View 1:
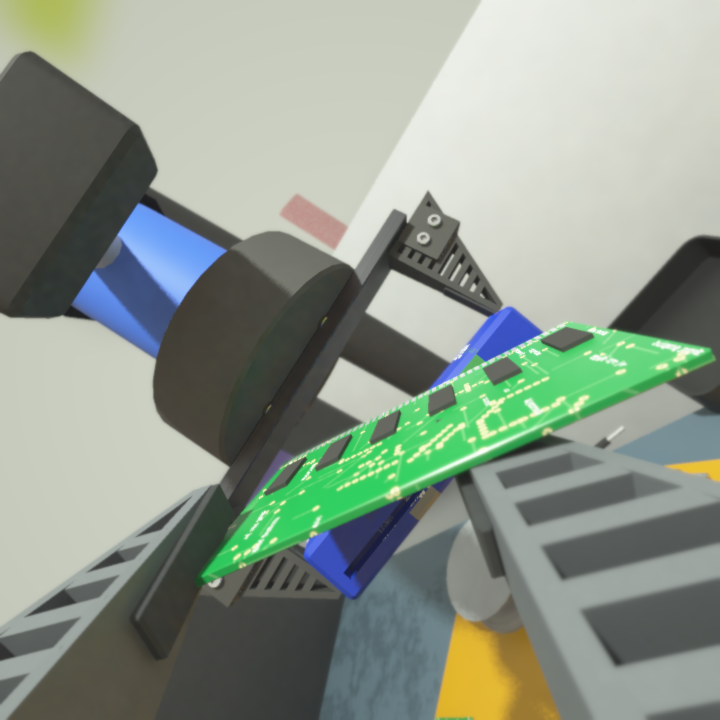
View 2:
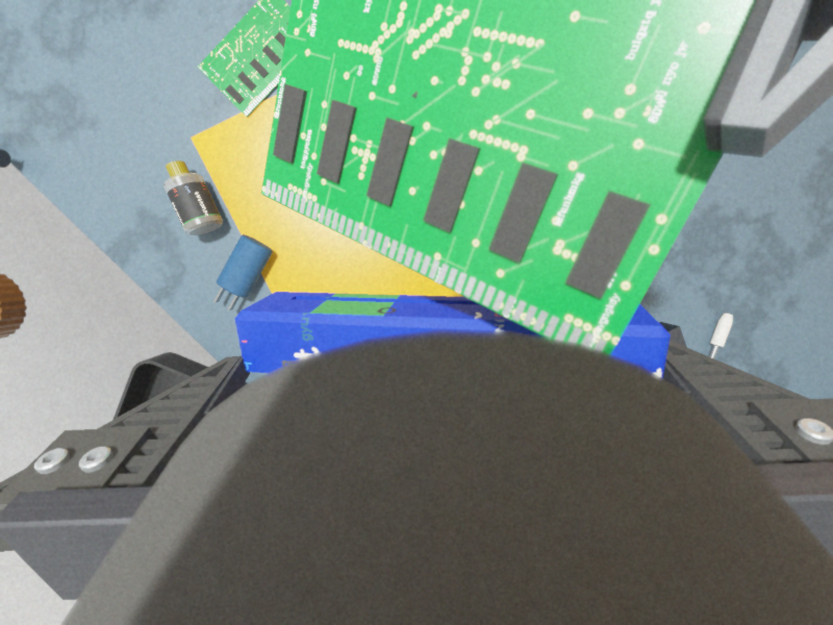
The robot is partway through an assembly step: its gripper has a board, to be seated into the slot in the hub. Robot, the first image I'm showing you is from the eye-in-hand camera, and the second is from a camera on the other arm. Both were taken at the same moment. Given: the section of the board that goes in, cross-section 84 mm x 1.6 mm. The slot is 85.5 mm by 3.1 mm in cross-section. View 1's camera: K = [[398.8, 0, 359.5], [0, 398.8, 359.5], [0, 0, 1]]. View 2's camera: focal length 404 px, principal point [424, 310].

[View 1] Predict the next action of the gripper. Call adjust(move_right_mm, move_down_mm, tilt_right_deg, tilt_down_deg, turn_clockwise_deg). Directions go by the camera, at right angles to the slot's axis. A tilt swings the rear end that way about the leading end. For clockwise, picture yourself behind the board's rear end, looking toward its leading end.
adjust(9.7, 18.1, 12, -15, -21)
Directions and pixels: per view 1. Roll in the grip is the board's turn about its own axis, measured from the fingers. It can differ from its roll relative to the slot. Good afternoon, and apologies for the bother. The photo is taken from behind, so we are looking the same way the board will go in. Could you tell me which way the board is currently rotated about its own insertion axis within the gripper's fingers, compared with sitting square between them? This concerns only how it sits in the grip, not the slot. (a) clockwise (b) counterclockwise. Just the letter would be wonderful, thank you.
b
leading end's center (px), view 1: [415, 400]
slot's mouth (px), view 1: [439, 460]
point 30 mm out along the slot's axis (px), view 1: [471, 480]
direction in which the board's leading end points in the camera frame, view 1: [0.18, -0.16, 0.97]
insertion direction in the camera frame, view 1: [-0.04, 0.10, 0.99]
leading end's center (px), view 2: [400, 263]
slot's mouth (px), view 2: [448, 302]
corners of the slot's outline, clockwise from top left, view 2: [292, 299], [297, 295], [625, 305], [628, 309]
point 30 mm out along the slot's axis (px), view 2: [448, 177]
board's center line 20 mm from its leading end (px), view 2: [430, 162]
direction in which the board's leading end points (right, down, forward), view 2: [-0.30, 0.88, 0.36]
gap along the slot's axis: 1.4 cm
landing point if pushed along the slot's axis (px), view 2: [403, 328]
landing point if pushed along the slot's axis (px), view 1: [407, 400]
